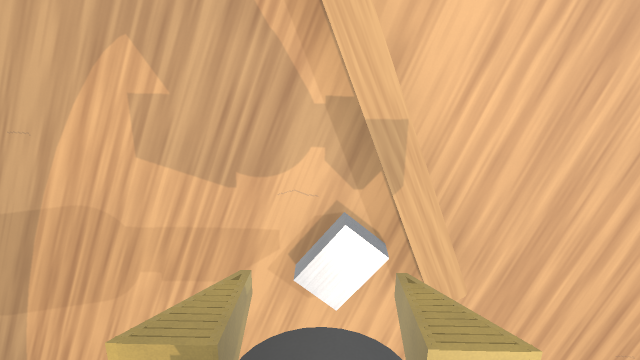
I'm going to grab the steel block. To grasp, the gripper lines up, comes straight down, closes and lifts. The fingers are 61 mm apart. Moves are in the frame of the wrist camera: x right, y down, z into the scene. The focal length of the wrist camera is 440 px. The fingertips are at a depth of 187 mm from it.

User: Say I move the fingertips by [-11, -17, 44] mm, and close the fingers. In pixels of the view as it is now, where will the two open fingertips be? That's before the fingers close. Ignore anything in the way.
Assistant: [244, 229] and [360, 231]

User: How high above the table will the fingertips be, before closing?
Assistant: 12 mm

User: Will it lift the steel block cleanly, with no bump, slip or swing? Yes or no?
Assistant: No

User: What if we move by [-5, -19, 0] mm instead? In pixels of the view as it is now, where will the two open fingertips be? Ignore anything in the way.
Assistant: [241, 238] and [384, 240]
